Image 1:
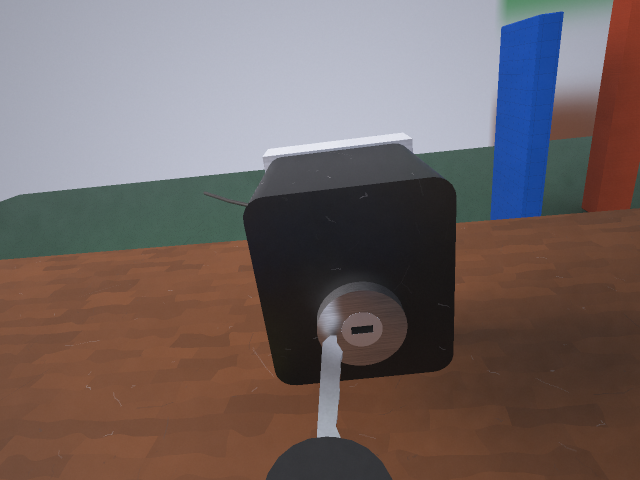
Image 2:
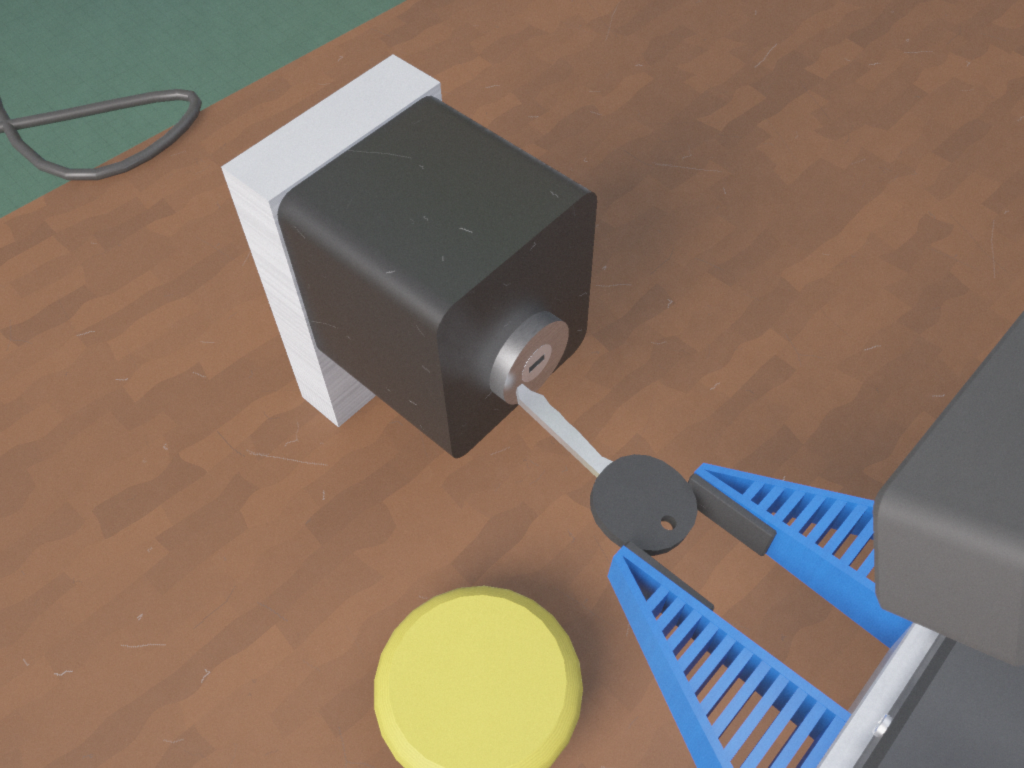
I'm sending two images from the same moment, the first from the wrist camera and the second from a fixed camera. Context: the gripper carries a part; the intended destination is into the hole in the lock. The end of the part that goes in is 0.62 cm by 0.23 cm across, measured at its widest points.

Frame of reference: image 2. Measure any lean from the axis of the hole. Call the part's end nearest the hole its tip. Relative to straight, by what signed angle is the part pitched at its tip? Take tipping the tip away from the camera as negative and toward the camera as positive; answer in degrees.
+4°

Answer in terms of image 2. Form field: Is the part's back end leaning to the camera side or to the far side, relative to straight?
The back end leans 4° to the far side.

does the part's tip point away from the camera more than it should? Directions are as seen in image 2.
no

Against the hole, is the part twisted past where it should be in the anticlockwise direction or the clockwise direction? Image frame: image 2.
clockwise

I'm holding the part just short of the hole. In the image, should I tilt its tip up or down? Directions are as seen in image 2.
Down

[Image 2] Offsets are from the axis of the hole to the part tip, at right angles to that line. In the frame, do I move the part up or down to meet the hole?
up

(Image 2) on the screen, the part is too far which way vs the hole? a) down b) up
a

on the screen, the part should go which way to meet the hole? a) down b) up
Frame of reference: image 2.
b

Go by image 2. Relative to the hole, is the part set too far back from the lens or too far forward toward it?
Too far forward toward the lens, 3.2 mm.
